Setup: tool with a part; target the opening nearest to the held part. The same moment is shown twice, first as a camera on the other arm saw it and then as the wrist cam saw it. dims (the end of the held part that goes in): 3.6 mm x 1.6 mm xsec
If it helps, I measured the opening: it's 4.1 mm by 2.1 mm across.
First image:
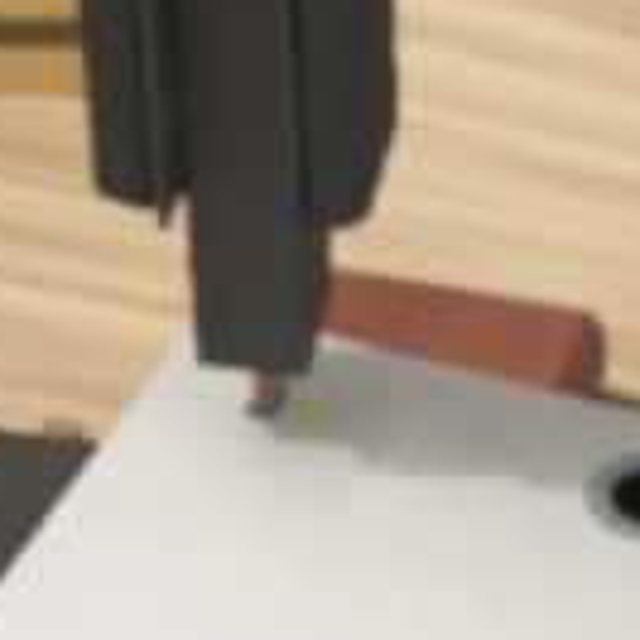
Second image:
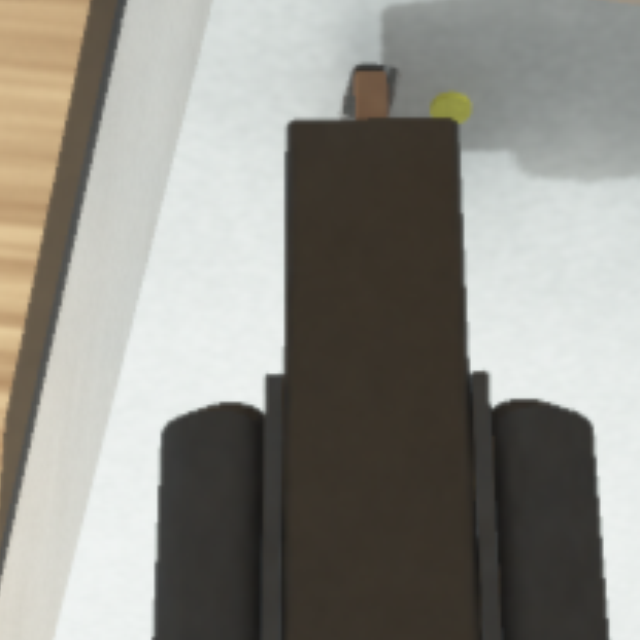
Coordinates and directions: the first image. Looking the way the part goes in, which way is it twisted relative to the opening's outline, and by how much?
Counterclockwise, 12°
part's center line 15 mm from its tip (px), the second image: (375, 342)
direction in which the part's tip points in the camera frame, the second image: [-0.01, -0.76, 0.65]
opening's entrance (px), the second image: (369, 94)
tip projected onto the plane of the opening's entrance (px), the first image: (268, 399)
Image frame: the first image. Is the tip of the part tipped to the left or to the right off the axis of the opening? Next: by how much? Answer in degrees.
0 degrees
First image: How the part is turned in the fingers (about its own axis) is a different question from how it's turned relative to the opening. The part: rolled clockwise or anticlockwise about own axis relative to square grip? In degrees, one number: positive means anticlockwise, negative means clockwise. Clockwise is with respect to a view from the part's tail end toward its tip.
0
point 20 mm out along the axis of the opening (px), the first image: (255, 165)
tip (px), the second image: (370, 94)
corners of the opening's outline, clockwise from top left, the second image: (357, 64), (399, 69), (381, 124), (340, 119)
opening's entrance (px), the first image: (267, 400)
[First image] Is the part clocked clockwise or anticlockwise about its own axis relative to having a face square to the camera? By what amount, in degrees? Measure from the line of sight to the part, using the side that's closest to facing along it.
Hard to tell from this view: somewhere between 38 degrees clockwise and 2 degrees clockwise. A closer look or another angle would help.
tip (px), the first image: (268, 397)
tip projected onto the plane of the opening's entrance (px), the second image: (370, 91)
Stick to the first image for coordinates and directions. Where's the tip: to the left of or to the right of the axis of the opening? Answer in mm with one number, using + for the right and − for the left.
0
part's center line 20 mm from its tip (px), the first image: (256, 162)
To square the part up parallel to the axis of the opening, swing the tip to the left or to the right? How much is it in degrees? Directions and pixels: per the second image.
0 degrees
